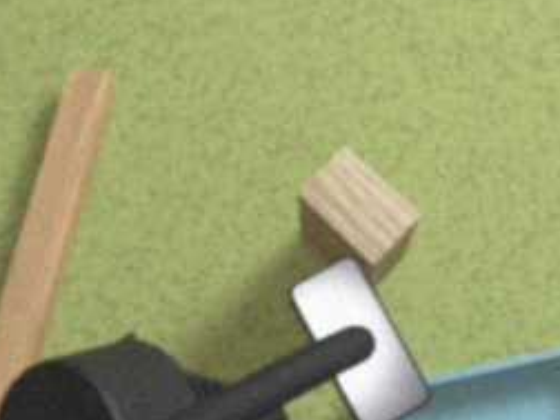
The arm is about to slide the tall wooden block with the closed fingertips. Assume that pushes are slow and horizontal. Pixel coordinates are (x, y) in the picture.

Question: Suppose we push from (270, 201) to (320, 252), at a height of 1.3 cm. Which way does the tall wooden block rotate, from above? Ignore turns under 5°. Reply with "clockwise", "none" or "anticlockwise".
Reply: anticlockwise
